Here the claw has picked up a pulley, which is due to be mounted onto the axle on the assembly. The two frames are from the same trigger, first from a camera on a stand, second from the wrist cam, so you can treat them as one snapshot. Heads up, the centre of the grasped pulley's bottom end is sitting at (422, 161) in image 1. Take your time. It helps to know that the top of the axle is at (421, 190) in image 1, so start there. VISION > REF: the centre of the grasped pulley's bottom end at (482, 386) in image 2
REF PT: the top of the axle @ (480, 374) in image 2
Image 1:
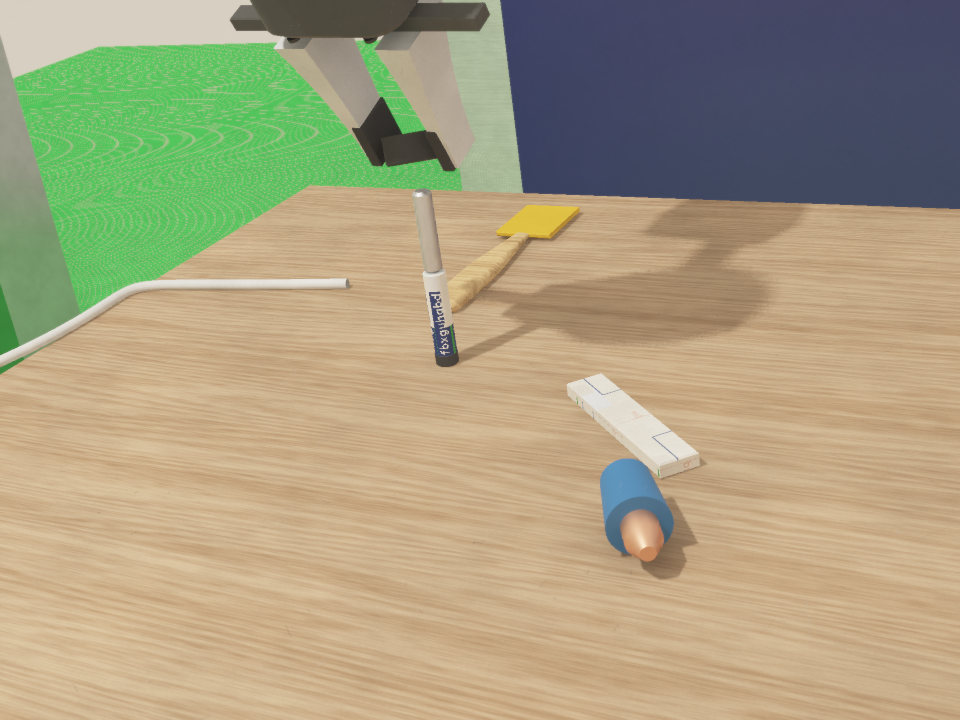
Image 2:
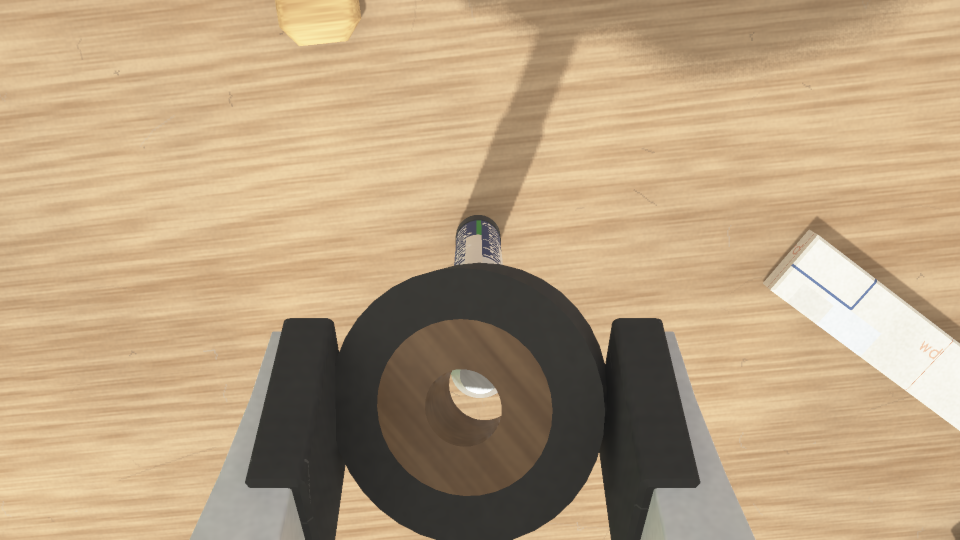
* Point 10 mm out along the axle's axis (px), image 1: (417, 165)
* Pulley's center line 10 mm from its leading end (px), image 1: (417, 135)
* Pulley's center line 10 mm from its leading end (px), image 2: (465, 405)
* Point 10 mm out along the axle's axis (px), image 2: (480, 409)
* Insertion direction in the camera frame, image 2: [0.00, -0.28, 0.96]
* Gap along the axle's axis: 11 mm
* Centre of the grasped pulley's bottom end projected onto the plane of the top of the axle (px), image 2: (482, 350)
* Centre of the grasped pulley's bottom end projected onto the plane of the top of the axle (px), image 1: (426, 187)
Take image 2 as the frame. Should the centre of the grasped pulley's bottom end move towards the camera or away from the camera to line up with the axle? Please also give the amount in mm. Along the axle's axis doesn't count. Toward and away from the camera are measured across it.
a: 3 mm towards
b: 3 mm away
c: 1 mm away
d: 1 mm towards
b
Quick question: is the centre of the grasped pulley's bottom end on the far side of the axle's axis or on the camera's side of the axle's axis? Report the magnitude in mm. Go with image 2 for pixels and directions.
Camera's side, 3 mm
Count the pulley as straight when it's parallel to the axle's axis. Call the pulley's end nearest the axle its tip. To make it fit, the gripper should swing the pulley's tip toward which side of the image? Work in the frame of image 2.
Left
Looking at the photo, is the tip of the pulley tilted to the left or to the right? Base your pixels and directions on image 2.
To the right.
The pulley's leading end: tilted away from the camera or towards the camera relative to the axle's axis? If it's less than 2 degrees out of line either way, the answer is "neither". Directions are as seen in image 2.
Away
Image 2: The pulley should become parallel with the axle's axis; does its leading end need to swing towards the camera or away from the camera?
Towards
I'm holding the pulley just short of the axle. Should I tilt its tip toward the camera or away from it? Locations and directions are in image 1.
Away from the camera.
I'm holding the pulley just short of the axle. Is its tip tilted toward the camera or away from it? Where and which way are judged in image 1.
Toward the camera.
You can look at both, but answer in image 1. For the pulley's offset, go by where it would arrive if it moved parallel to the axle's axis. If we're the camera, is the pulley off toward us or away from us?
away from us
